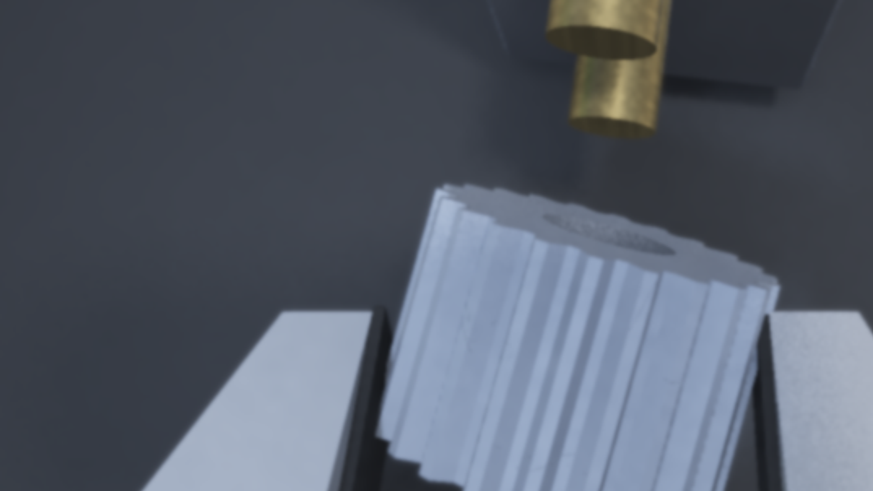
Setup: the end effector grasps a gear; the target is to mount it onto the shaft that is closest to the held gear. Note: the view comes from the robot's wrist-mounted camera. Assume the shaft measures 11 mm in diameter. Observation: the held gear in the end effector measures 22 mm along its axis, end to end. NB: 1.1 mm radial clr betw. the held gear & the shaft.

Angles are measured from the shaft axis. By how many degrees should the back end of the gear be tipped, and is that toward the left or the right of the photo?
8°, toward the right.

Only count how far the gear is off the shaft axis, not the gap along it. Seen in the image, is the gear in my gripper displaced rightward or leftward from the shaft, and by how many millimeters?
Rightward, 3.1 mm

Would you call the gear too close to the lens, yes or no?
No

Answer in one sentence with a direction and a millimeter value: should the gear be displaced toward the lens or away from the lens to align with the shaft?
It should be displaced 1.7 mm toward the lens.

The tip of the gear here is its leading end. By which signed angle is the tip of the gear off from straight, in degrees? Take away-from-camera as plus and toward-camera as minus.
-16°
